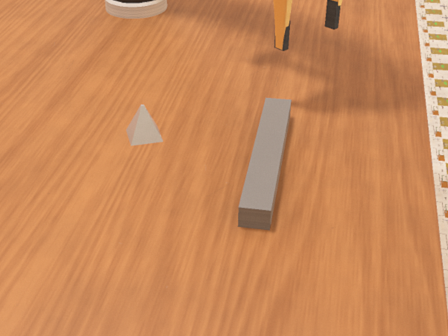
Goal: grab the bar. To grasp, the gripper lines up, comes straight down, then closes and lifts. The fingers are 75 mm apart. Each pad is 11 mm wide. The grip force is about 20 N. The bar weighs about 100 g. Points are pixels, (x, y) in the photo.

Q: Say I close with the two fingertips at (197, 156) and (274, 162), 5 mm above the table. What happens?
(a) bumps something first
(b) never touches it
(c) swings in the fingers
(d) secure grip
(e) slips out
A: a
